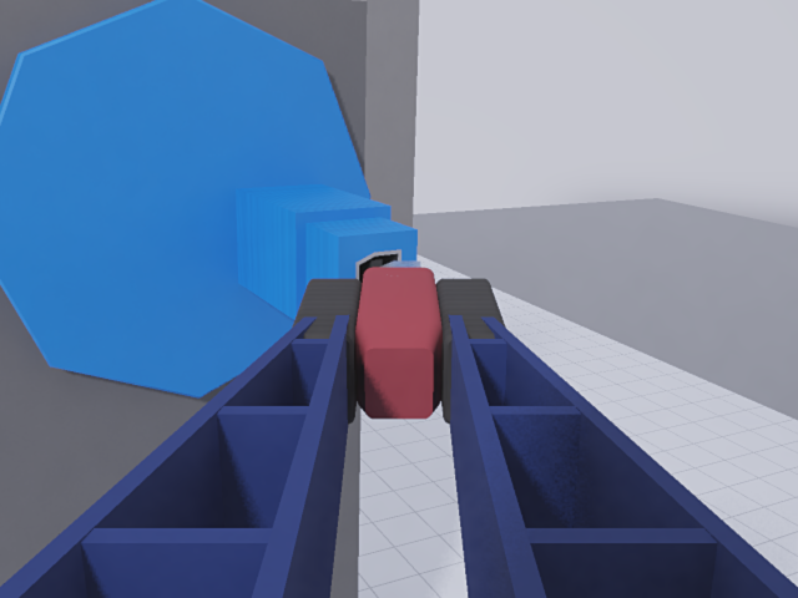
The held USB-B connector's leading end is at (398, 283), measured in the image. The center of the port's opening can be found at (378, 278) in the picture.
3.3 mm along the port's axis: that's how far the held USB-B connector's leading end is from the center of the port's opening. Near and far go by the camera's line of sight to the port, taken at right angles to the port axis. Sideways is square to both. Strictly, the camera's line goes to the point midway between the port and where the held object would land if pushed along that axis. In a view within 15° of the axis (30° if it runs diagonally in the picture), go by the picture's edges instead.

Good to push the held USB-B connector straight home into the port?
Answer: No. Tilt the held USB-B connector's back end 15° up in the image and 27° farther from the camera, pivoting on its tip. Move the held USB-B connector 0.8 mm down in the image and 2.0 mm closer to the camera. Then slide it straight in.
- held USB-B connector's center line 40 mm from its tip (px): (398, 372)
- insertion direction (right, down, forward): [-0.51, -0.25, 0.83]
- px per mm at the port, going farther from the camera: 4.9
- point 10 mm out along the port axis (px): (408, 292)
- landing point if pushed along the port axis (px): (389, 278)
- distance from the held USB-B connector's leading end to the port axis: 2.2 mm
